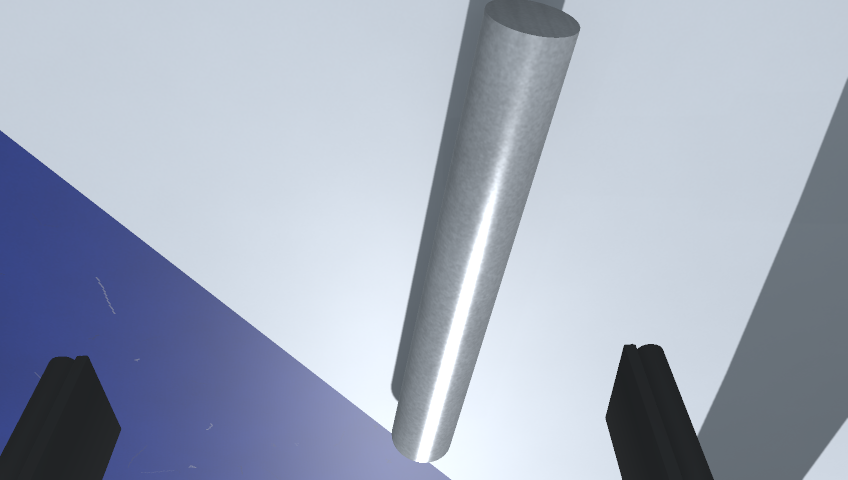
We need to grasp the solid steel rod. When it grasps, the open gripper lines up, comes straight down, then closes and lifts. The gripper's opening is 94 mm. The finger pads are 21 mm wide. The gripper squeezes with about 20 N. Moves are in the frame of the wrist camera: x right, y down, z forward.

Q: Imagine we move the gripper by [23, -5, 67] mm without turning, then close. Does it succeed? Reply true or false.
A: false

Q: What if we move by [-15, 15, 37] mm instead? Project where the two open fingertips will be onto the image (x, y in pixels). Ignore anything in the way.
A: [114, 422] and [508, 413]

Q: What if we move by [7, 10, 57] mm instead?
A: [232, 383] and [583, 375]
